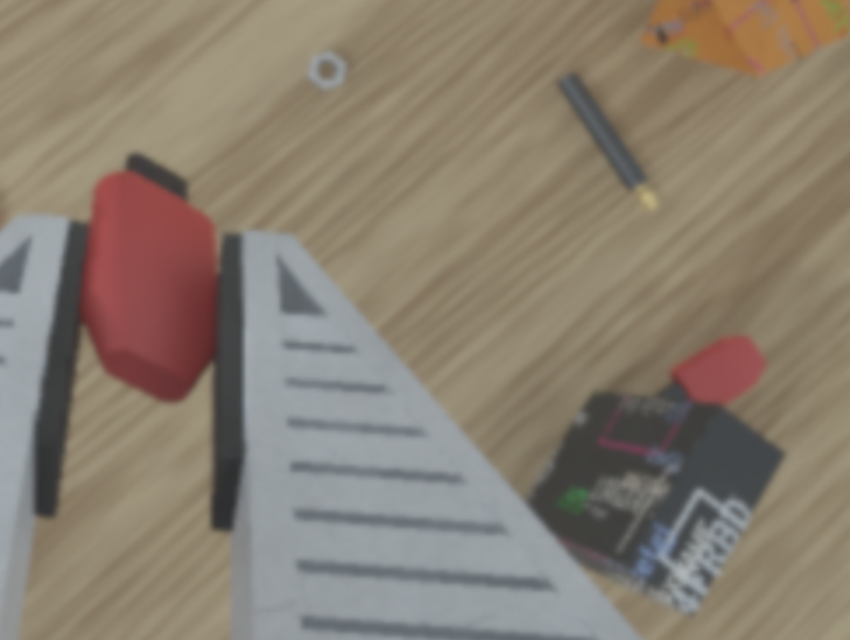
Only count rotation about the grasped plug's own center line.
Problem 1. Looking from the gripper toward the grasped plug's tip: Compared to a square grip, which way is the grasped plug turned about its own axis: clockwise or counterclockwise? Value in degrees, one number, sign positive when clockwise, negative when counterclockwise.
31

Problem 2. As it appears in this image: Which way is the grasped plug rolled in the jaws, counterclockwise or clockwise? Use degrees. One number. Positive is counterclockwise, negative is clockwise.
-31

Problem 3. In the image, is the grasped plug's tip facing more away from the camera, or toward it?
away

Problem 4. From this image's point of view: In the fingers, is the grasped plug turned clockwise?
yes

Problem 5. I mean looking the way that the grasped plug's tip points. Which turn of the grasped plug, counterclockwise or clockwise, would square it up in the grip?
counterclockwise
